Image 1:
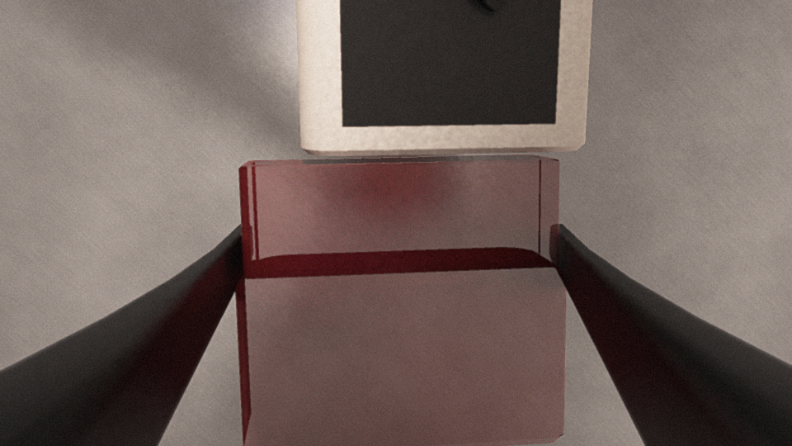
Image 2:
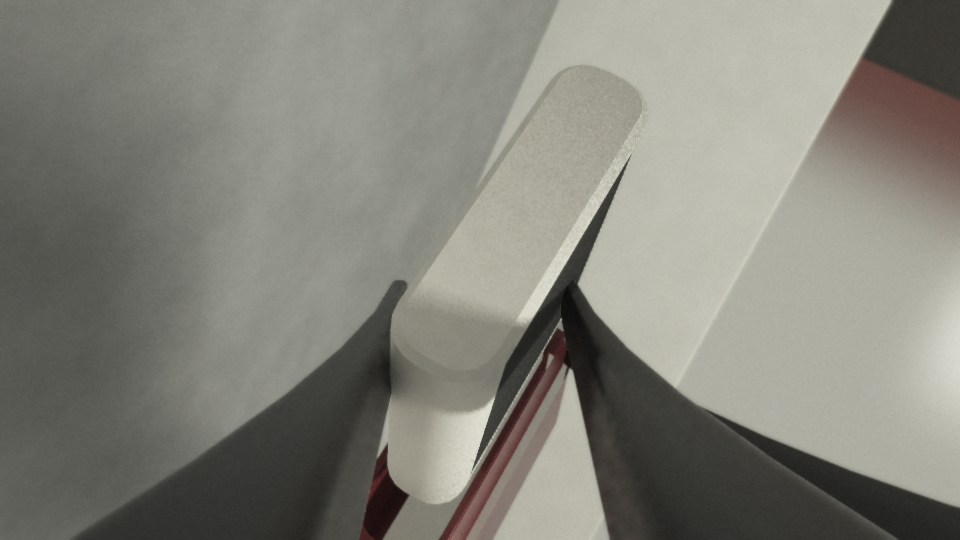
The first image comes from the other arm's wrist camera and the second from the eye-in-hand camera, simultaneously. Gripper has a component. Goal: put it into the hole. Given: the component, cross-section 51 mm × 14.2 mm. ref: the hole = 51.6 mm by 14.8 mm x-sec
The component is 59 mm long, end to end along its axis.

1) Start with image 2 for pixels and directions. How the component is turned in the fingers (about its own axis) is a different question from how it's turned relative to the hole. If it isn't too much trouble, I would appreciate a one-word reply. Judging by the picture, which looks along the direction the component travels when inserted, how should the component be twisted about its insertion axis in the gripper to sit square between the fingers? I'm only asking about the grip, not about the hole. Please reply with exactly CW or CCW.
CCW

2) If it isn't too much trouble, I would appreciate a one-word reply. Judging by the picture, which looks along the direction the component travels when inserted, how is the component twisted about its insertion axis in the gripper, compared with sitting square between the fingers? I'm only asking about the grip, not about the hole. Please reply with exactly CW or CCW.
CW

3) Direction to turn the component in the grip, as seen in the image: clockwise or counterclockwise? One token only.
counterclockwise

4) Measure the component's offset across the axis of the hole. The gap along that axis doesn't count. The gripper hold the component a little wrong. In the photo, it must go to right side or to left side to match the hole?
Left side

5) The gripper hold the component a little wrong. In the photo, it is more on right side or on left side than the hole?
Right side

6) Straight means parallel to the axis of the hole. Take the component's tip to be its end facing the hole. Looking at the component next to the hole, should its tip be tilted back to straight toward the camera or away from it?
Its tip should be tilted back toward the camera.

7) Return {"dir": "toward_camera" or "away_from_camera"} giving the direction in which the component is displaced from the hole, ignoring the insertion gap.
{"dir": "away_from_camera"}

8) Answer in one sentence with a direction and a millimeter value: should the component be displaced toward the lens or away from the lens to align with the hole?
It should be displaced 7 mm toward the lens.

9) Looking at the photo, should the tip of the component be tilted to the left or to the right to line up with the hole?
To the right.

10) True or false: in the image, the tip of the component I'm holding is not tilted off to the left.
False
